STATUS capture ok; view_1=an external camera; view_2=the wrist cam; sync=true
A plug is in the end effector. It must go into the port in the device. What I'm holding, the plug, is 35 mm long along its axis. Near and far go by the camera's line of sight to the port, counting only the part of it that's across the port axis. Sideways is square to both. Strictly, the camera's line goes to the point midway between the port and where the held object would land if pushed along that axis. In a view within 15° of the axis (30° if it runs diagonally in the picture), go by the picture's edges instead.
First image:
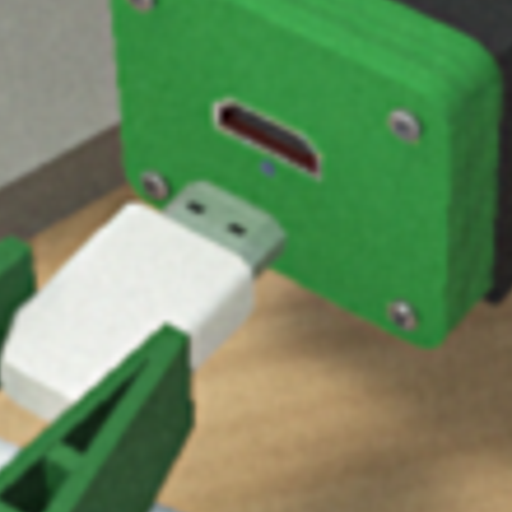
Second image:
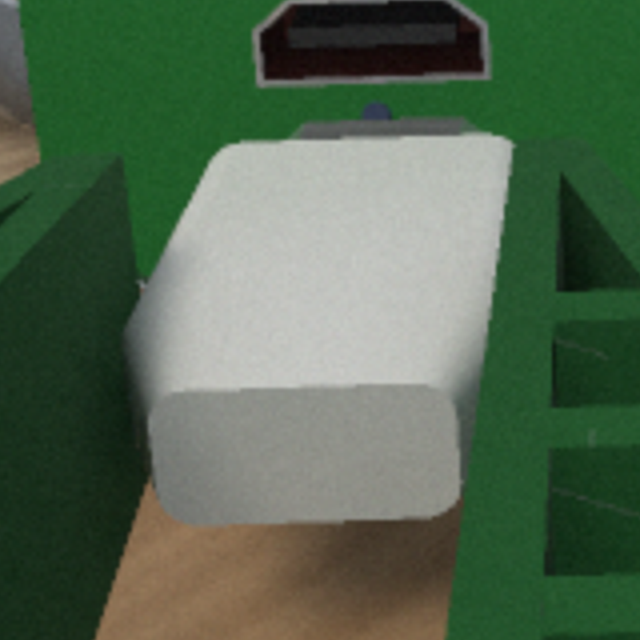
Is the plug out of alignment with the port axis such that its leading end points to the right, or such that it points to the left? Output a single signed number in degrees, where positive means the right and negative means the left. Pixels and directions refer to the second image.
0.0
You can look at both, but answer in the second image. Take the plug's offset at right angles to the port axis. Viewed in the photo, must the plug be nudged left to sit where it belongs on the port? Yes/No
Yes
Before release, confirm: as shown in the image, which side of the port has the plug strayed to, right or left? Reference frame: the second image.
Right
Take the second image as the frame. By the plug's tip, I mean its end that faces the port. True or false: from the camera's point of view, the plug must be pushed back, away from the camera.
False
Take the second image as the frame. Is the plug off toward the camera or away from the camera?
away from the camera
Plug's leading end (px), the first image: [238, 209]
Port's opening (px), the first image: [267, 135]
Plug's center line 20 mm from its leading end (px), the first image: [133, 315]
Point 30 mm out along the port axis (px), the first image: [110, 292]
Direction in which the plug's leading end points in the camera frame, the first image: [0.56, -0.59, 0.58]
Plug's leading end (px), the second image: [387, 151]
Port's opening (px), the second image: [371, 39]
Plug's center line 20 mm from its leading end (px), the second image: [348, 295]
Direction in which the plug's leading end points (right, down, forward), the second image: [-0.02, -0.32, 0.95]
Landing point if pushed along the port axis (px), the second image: [399, 106]
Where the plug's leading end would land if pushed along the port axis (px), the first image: [279, 168]
